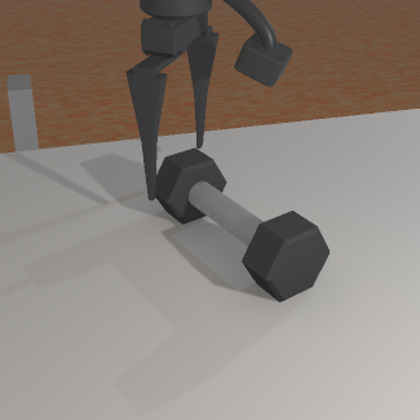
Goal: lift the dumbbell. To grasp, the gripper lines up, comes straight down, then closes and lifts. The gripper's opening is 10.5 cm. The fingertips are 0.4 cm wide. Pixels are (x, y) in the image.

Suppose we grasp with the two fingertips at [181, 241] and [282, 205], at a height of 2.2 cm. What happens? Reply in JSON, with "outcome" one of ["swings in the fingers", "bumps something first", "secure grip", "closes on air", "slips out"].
{"outcome": "secure grip"}
